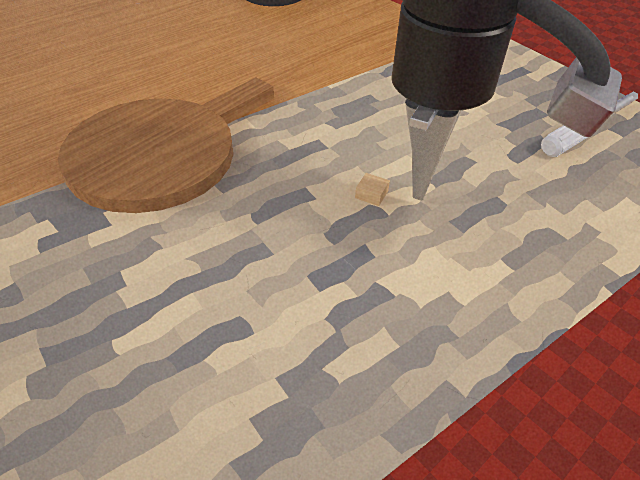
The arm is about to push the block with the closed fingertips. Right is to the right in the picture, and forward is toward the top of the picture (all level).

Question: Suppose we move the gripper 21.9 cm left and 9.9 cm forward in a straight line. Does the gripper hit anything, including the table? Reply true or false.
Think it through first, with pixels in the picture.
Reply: Path of the gripper's tip: (418, 198) to (174, 123)
Height above the table: 0.7 cm to 0.8 cm
After 2.2 cm, a finger hits the block at (386, 185).
Answer: true
